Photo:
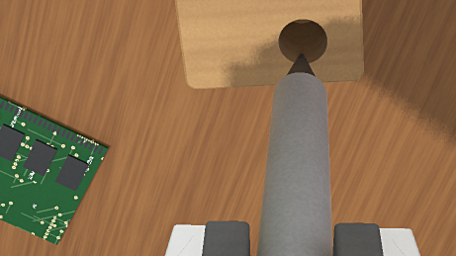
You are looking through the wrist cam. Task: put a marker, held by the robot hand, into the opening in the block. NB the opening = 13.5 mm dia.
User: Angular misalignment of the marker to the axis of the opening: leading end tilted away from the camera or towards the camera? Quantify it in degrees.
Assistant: Towards, 1.0 degrees
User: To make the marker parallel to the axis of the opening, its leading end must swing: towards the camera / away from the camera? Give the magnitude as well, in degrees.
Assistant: Away, 1.0 degrees
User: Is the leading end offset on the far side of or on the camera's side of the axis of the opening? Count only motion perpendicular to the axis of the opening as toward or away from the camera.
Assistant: Far side
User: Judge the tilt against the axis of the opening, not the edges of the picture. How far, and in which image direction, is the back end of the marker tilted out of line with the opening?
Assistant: 1.5° to the left
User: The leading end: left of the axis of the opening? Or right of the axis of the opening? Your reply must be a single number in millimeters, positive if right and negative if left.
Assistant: -0.5
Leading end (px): [301, 55]
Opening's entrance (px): [302, 41]
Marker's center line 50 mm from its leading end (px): [298, 160]
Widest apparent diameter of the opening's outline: 49 px
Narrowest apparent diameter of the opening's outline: 45 px
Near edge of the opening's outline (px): [302, 19]
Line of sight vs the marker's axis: 25.5 degrees
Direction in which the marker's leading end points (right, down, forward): [0.09, -0.40, 0.91]
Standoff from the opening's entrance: 6.5 mm
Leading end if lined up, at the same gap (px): [303, 51]
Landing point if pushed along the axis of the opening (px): [301, 45]
